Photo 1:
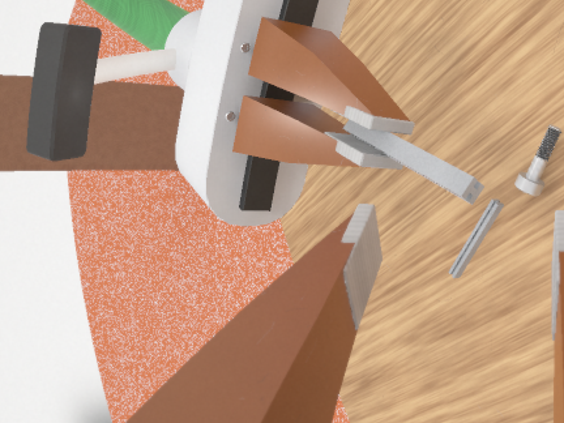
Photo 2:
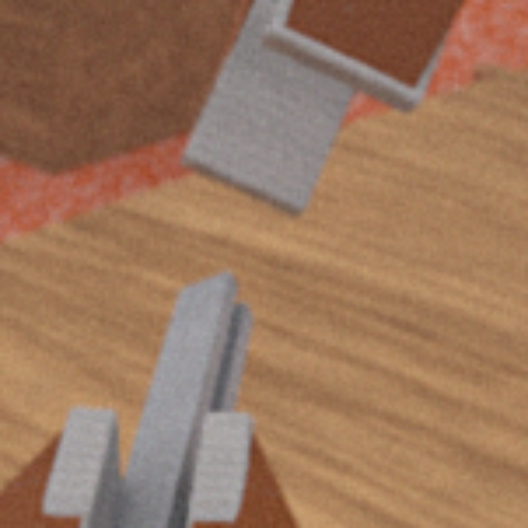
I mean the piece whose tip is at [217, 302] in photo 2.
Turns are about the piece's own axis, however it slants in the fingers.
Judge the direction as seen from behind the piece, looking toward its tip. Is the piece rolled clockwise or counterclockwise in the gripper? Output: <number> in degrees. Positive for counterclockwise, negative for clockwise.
+25
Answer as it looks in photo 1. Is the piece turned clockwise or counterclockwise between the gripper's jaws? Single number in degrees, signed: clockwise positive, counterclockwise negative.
+25
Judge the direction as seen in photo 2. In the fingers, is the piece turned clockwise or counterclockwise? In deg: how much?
25° counterclockwise
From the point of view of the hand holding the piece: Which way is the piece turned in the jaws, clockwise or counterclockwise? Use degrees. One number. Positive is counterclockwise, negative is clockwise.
+25
